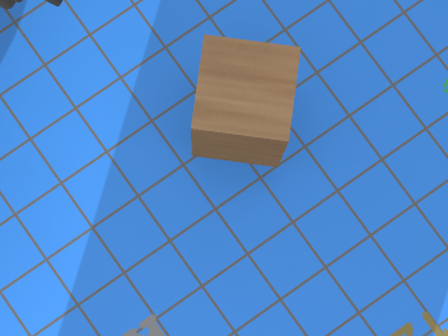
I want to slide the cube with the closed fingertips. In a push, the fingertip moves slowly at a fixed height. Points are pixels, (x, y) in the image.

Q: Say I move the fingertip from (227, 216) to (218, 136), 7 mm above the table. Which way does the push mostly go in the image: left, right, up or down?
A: up

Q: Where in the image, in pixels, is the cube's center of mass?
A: (243, 104)

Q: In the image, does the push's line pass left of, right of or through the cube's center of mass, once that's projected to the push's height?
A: Left of it

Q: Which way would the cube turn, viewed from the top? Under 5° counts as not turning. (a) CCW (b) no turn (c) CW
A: c
